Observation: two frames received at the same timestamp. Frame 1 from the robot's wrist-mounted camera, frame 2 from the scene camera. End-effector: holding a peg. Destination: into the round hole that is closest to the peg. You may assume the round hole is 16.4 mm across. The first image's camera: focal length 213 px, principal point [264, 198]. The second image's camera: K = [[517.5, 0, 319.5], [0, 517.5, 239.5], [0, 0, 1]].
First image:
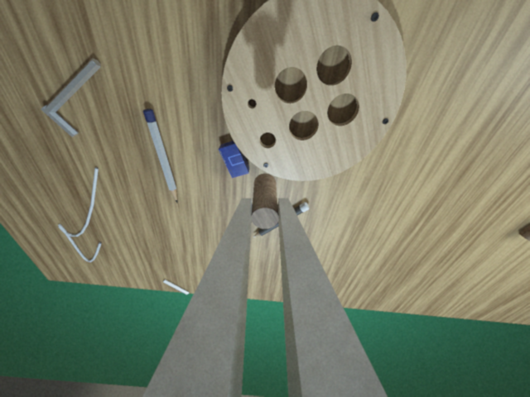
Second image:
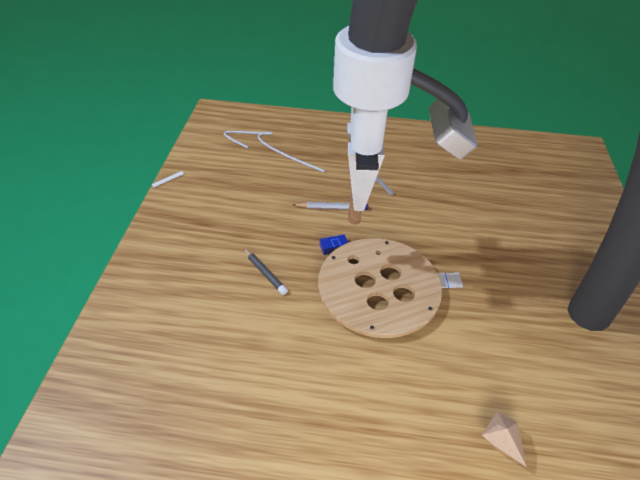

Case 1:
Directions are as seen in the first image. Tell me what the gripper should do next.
Tilt the peg's tail end 2 degrees left, pivoting on its tip. Shift the peg 4.3 mm toward the camera. Then guide it straight in.
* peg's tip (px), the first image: [265, 183]
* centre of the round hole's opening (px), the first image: [267, 140]
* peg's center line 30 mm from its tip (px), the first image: [265, 209]
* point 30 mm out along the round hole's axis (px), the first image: [266, 153]
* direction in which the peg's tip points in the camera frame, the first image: [0.00, -0.59, 0.81]
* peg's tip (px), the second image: [354, 220]
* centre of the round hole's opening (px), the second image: [353, 259]
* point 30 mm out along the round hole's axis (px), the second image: [355, 244]
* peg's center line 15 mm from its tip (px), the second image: [355, 211]
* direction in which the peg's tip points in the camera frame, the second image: [-0.02, 0.67, 0.75]
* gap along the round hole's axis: 72.6 mm
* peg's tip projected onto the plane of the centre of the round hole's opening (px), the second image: [350, 259]
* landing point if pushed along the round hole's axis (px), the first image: [267, 144]
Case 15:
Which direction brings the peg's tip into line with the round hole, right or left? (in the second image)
right
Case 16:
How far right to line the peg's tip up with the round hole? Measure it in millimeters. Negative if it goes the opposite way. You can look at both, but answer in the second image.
4.3
